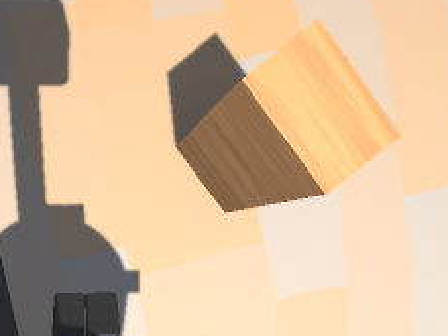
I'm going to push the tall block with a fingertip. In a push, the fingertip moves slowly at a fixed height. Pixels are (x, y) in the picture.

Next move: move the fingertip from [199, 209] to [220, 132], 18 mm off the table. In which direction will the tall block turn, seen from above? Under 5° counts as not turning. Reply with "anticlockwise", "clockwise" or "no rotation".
clockwise

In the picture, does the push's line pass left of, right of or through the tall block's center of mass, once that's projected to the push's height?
Left of it

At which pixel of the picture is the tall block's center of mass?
[258, 142]
